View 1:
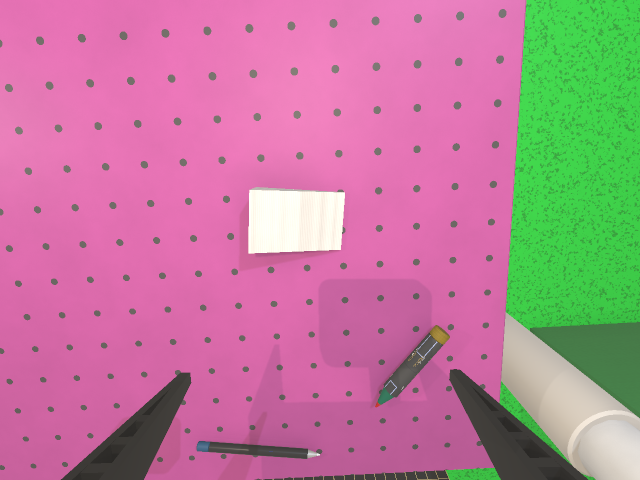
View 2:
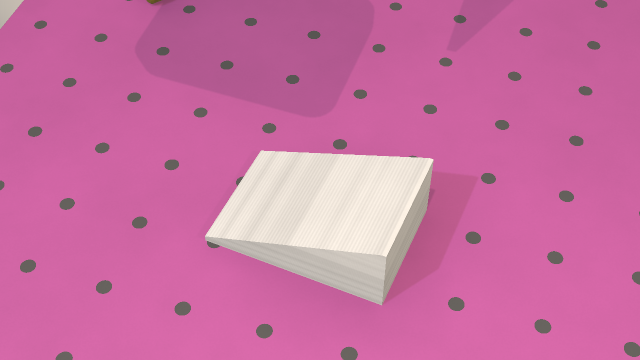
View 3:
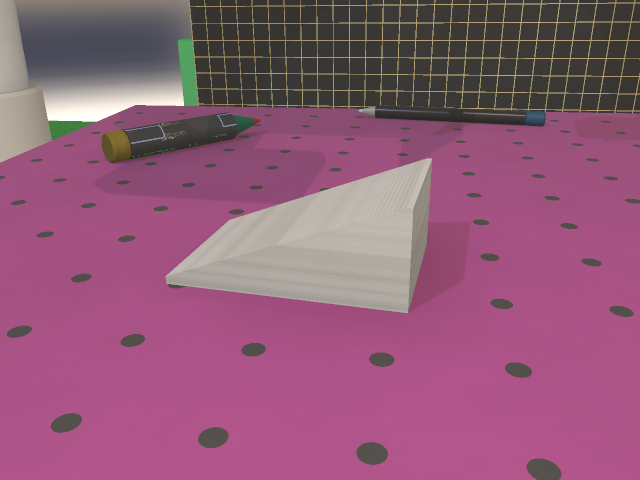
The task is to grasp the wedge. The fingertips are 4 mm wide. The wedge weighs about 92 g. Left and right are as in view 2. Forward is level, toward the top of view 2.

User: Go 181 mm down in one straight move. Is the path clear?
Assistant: Yes
